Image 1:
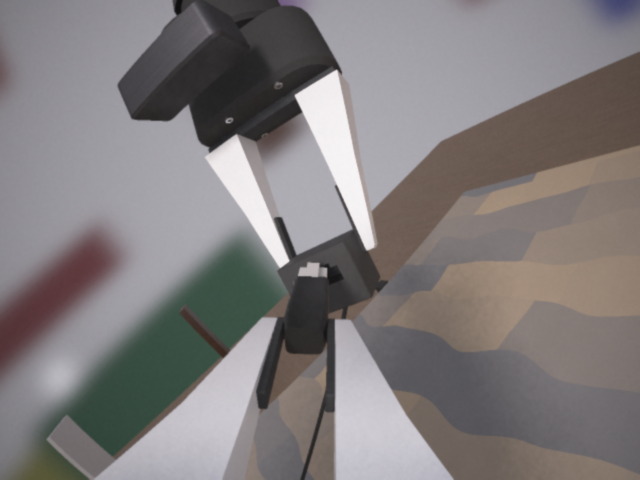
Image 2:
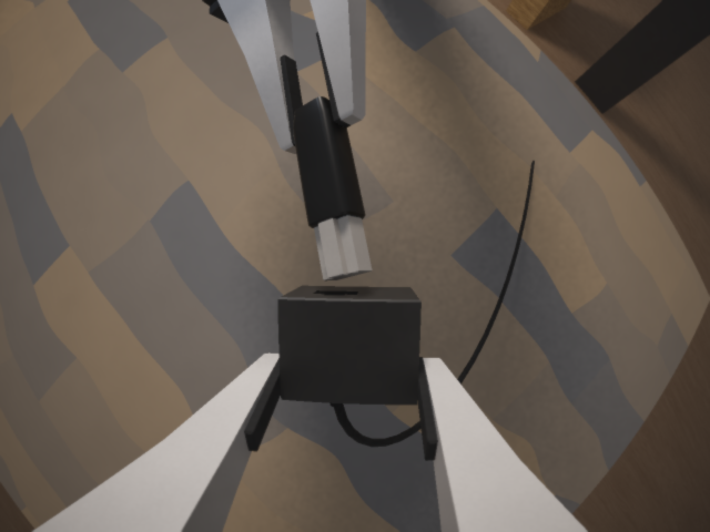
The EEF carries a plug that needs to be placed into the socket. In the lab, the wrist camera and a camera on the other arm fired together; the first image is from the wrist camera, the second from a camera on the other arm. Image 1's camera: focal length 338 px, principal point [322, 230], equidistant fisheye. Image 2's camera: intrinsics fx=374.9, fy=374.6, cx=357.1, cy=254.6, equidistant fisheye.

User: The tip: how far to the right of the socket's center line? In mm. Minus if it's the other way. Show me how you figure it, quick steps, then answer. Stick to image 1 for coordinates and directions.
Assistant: Tip at [313, 274], socket at [328, 276]
Gap along the axis ≈ 5.1 mm
Pushed straight in, it lands at [317, 270]
Its miss has a component of 11.7 px left
Scale that way ≈ 2.15 px/mm
Offset = 11.7 / 2.15 = 5.4 mm
So: -5.4
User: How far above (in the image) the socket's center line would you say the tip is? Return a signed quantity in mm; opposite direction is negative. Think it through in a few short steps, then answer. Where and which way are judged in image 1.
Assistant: Tip at [313, 274], socket at [328, 276]
Gap along the axis ≈ 5.1 mm
Pushed straight in, it lands at [317, 270]
Its miss has a component of 5.0 px toward the top of the picture
Scale that way ≈ 2.1 px/mm
Offset = 5.0 / 2.1 = 2.4 mm
So: 2.4
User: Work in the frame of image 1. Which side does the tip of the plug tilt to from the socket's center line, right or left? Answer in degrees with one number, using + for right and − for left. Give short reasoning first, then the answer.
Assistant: Tip at [313, 274]
50 mm back along its center line: [304, 338]
If it were straight, that would be at [261, 327]
The difference has a component of 40.9 px right
At about 3.08 px/mm, that's 40.9 / 3.08 = 13.3 mm
Its tail end leans asin(13.3 / 50) = 15° that way, so its tip points left
So: -15
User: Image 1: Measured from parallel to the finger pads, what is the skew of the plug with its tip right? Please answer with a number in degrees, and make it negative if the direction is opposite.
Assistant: 0
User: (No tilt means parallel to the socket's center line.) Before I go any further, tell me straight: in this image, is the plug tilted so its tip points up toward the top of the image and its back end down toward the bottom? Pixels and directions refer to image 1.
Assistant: Yes
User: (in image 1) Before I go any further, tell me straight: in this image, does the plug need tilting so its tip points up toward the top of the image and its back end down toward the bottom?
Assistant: No
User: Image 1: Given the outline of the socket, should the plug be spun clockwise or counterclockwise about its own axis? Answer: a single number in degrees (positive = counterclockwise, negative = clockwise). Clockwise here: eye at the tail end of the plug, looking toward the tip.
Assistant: 29
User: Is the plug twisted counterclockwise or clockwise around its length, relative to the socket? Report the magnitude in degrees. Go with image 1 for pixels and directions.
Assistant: clockwise, 29°
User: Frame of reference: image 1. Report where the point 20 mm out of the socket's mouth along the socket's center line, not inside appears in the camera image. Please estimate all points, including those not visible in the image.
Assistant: [314, 293]
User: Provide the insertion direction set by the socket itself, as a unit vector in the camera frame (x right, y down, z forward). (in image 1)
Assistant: [0.30, -0.21, 0.93]
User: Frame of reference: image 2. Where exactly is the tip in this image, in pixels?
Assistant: [347, 276]
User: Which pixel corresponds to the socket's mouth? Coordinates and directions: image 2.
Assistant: [336, 292]
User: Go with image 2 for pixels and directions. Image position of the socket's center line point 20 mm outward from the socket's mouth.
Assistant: [336, 221]
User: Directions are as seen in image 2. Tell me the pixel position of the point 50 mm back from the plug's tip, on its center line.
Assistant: [317, 113]
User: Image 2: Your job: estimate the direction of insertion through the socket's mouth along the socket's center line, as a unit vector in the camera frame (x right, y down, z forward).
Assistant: [-0.01, 1.00, 0.03]
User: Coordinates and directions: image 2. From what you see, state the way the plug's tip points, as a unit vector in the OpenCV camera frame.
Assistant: [0.19, 0.97, -0.15]
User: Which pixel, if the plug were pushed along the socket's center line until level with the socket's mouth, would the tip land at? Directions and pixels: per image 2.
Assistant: [347, 295]
